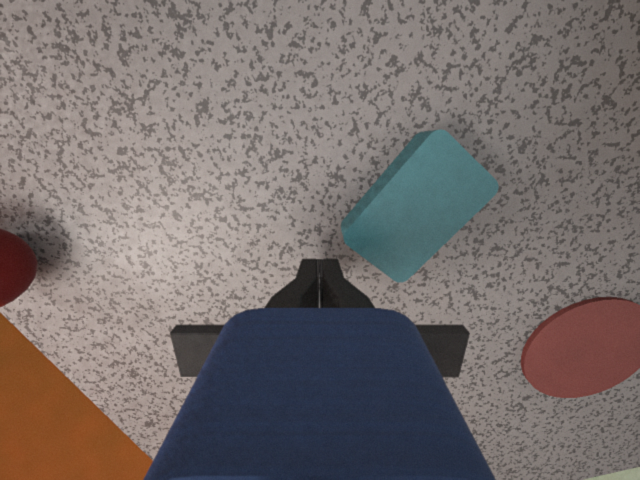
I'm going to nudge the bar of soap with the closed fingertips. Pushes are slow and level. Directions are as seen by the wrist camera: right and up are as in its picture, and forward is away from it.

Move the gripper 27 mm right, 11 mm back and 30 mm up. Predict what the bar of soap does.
It slides, and turns clockwise by about 15° (seen from above).
